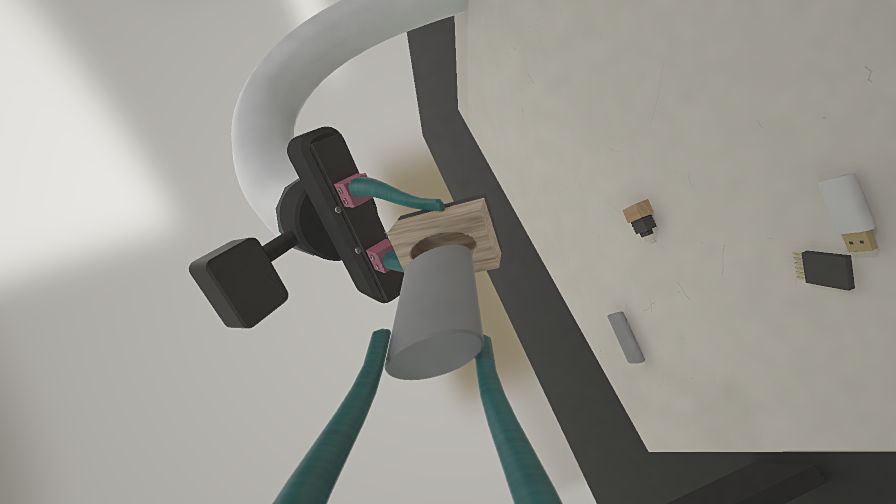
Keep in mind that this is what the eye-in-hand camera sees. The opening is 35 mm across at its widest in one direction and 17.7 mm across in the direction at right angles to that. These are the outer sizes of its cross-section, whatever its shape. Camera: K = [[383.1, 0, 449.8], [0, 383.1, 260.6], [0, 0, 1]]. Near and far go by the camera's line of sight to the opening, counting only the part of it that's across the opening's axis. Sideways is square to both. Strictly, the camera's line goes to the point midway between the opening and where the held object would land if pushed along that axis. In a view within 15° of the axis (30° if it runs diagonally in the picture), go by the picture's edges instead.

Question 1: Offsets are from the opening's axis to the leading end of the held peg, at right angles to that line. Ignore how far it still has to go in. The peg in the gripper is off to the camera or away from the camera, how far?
Away from the camera, 3 mm.
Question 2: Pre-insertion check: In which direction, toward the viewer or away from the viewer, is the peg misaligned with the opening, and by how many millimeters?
Away from the viewer, 3 mm
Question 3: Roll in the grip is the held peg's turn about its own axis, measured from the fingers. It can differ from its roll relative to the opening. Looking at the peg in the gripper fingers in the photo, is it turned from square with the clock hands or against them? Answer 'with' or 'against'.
against
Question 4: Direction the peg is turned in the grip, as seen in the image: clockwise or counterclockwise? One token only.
counterclockwise
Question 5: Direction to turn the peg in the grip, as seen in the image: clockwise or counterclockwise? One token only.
clockwise
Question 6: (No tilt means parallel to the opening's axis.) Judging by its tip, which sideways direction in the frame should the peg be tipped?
Right
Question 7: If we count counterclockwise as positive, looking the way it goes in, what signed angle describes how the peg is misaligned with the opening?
4°
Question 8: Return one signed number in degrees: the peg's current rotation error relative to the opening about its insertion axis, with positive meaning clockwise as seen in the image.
-4
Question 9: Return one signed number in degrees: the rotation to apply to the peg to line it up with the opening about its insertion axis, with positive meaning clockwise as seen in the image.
4
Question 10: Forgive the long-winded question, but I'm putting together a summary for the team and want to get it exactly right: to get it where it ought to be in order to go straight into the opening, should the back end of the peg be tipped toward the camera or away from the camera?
Away
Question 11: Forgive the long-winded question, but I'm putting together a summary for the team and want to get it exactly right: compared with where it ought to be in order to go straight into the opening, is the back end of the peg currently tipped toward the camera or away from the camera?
Toward
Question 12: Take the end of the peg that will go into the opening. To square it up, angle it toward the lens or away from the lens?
Toward the lens
